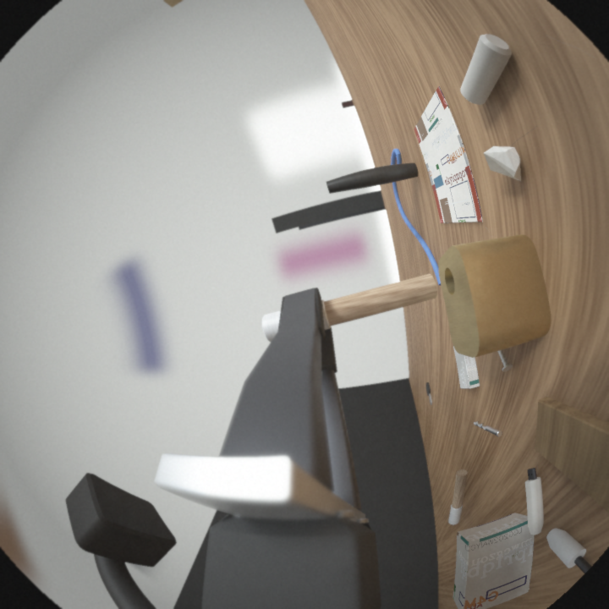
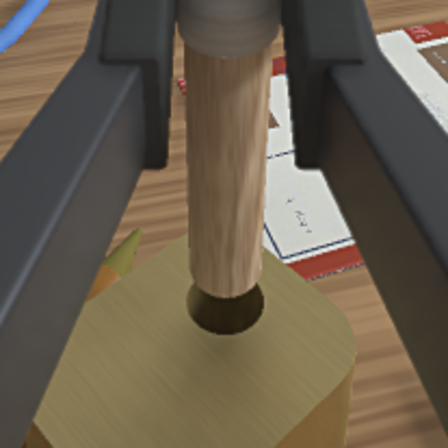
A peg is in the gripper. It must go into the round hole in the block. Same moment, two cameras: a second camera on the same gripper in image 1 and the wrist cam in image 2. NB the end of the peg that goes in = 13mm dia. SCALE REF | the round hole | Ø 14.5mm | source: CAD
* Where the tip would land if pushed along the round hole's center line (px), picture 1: (450, 282)
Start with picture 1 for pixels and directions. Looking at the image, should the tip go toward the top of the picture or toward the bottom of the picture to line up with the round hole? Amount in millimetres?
Up, 0.5 mm
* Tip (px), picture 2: (225, 264)
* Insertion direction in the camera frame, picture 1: [0.95, -0.19, -0.27]
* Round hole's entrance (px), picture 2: (225, 300)
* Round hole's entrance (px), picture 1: (449, 281)
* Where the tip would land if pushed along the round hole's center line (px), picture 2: (225, 305)
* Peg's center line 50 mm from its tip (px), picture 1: (339, 310)
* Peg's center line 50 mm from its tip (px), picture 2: (227, 57)
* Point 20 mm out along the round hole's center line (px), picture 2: (225, 222)
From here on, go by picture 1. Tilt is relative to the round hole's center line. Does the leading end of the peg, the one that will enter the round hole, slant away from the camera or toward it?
away
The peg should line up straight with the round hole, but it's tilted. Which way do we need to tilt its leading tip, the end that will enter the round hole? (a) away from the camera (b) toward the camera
b
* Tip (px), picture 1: (431, 286)
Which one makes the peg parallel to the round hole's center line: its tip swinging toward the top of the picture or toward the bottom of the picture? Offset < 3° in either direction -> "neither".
Down
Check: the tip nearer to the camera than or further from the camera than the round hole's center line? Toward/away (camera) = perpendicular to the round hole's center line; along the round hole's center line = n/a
Nearer
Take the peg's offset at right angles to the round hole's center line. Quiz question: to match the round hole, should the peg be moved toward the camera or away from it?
Away from it
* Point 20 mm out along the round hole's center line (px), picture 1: (414, 288)
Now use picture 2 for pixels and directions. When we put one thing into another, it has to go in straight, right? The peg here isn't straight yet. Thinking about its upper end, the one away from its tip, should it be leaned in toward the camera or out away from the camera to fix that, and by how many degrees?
Out away from the camera, 6.5 degrees.
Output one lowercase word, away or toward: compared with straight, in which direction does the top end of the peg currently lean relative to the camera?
toward
